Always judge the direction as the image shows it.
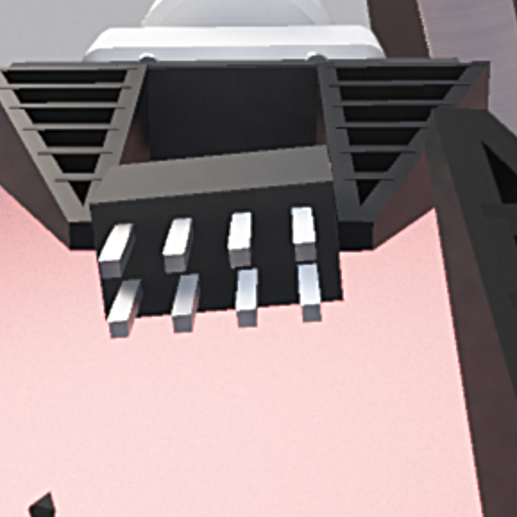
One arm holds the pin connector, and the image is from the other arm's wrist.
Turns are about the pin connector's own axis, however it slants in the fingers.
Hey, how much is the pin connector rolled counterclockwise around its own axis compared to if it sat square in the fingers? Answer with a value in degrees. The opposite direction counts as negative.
6
